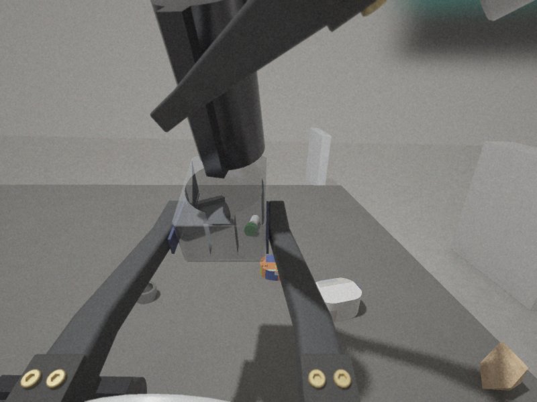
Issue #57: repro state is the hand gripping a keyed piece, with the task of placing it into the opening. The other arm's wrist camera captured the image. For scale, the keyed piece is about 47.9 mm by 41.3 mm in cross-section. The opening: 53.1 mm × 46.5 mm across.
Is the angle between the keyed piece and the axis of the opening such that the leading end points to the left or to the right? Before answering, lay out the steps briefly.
Leading end at (232, 148)
50 mm back along its center line: (214, 66)
If it were straight, that would be at (223, 65)
The difference has a component of 8.6 px to the left
At about 2.01 px/mm, that's 8.6 / 2.01 = 4.3 mm
Its back end leans asin(4.3 / 50) = 5° that way, so its leading end points to the right
=> right
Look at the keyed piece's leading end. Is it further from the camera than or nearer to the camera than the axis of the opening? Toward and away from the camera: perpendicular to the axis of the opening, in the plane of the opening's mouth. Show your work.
Leading end at (232, 148), opening at (224, 186)
Gap along the axis ≈ 11.4 mm
Pushed straight in, it lands at (233, 163)
Its miss has a component of 21.6 px further from the camera
Scale that way ≈ 1.01 px/mm
Offset = 21.6 / 1.01 = 21.4 mm
=> further
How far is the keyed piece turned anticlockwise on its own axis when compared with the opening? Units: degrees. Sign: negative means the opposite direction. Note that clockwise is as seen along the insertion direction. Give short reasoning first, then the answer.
Across its leading end, its midline runs from (202, 145) to (263, 151)
Matched to the opening, that would run from (199, 150) to (264, 146)
So it's rolled about 15° clockwise
=> -15
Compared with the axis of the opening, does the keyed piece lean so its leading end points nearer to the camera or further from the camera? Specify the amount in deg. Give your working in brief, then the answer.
Leading end at (232, 148)
50 mm back along its center line: (214, 66)
If it were straight, that would be at (223, 65)
The difference has a component of 0.8 px nearer to the camera
At about 0.72 px/mm, that's 0.8 / 0.72 = 1.1 mm
Its back end leans asin(1.1 / 50) = 1° that way, so its leading end points further from the camera
=> further, 1 degree
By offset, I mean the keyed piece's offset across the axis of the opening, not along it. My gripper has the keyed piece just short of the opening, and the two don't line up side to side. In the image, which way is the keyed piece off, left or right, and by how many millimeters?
Right, 7.0 mm
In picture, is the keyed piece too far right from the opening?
Yes
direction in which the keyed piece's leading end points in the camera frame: [0.08, 0.69, 0.72]
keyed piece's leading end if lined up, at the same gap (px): (222, 171)
